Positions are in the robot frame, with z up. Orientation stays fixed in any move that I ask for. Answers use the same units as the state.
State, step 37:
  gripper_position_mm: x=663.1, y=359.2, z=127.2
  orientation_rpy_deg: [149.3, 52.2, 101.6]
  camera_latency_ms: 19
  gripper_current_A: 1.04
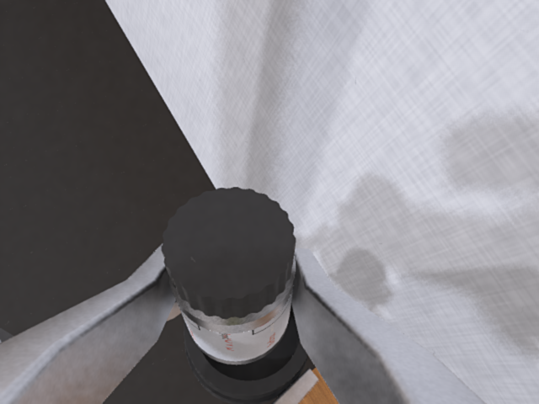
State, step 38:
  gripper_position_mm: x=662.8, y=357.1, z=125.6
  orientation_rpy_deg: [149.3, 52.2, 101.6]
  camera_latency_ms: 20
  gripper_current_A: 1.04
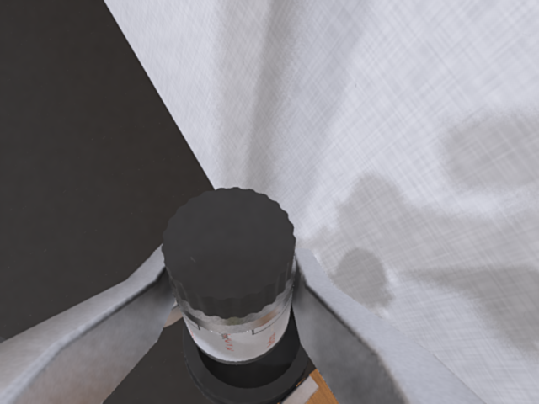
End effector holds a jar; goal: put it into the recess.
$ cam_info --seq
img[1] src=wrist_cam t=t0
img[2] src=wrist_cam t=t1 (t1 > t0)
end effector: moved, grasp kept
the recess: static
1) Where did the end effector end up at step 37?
x=663.1, y=359.2, z=127.2

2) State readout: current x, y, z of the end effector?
x=662.8, y=357.1, z=125.6
